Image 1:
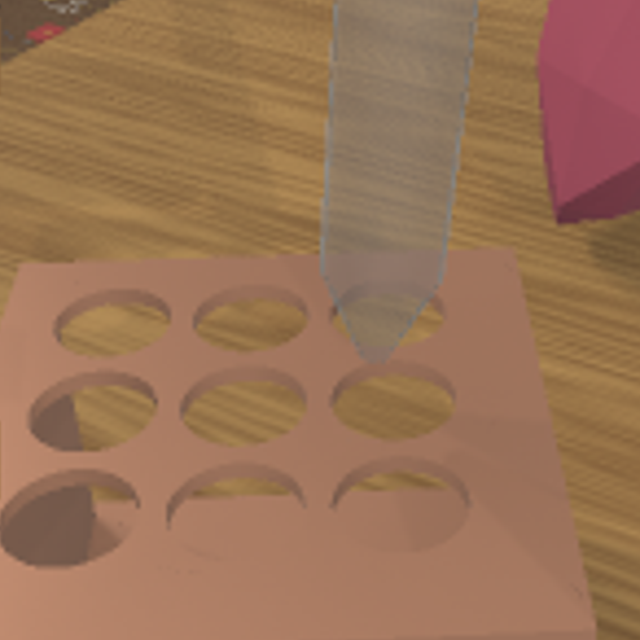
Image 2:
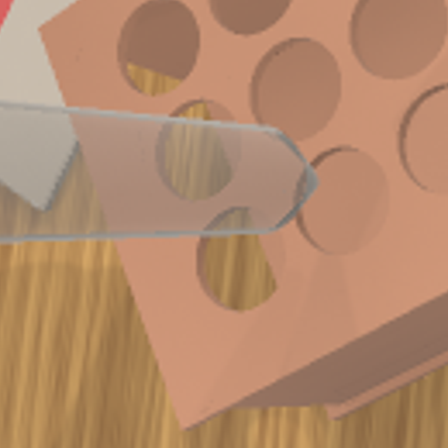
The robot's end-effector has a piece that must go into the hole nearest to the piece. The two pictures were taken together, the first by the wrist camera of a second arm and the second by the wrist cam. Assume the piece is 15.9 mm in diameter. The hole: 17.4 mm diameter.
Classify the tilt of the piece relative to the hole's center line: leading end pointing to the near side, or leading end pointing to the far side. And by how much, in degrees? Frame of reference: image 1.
3 degrees to the far side
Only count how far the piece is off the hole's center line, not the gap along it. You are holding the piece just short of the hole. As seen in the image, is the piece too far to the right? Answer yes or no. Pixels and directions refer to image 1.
No
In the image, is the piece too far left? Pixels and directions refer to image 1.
Yes
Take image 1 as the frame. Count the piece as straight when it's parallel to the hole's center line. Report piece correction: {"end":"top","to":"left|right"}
{"end":"top","to":"left"}
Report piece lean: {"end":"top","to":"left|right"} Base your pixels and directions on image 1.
{"end":"top","to":"right"}
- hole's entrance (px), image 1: (394, 398)
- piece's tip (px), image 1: (373, 353)
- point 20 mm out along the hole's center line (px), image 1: (392, 278)
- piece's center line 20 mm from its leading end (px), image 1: (385, 231)
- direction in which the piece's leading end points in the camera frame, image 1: [-0.09, 0.79, 0.61]
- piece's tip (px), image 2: (307, 181)
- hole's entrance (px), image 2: (340, 200)
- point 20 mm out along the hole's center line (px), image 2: (277, 186)
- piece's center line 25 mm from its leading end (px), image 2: (218, 178)
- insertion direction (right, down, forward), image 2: [0.46, 0.10, 0.88]
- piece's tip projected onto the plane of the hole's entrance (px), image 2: (332, 187)
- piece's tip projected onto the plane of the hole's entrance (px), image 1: (375, 401)
